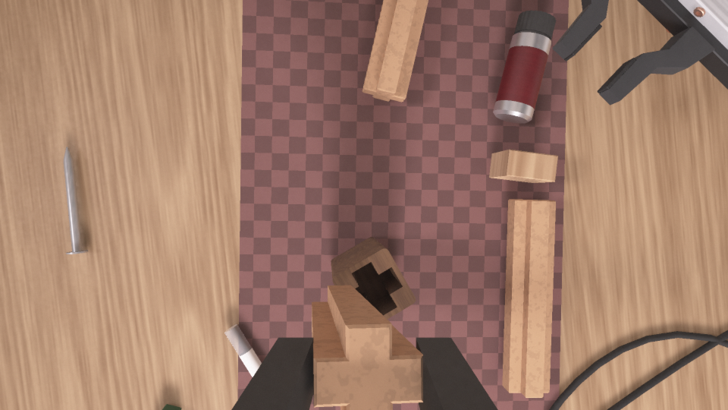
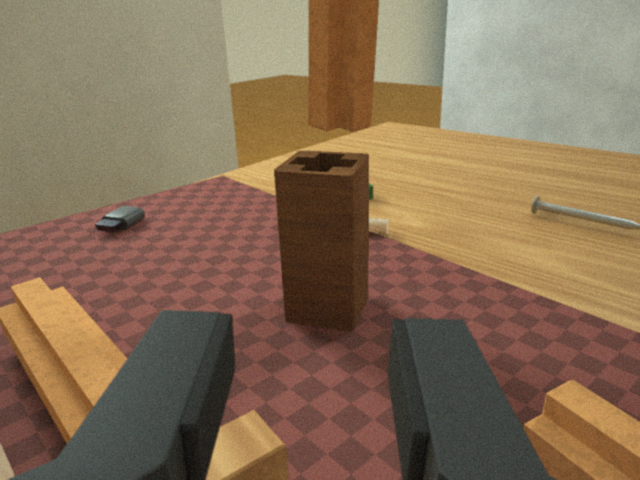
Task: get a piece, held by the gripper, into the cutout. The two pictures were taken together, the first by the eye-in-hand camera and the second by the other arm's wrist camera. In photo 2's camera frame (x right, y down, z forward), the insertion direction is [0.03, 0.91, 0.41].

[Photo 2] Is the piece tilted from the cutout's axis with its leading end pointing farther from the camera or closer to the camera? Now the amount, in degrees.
5° farther

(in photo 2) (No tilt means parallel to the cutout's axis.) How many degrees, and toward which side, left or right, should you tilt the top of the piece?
3 degrees, left

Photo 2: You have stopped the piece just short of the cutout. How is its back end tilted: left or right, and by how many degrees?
Right, 3°

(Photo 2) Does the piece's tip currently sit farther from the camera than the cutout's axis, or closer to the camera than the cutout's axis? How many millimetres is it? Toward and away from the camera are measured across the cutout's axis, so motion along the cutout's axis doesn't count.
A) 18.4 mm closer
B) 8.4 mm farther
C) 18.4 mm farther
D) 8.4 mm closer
C

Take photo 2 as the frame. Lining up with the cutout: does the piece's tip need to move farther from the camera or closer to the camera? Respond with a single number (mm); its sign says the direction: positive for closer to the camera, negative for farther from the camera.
18.4

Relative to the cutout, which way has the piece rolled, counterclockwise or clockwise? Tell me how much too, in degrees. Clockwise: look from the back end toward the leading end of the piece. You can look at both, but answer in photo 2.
30° clockwise

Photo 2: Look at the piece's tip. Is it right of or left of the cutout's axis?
Right
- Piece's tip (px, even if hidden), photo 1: (339, 313)
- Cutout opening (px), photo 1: (374, 290)
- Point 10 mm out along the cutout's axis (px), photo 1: (376, 294)
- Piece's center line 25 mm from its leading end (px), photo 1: (342, 320)
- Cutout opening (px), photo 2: (323, 161)
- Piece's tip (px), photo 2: (339, 122)
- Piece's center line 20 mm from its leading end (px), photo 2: (341, 74)
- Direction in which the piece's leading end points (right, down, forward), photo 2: [-0.02, 0.87, 0.50]
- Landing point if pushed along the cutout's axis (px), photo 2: (340, 149)
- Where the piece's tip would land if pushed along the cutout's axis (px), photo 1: (338, 307)

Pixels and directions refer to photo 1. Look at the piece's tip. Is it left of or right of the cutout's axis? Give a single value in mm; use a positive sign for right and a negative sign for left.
-17.9
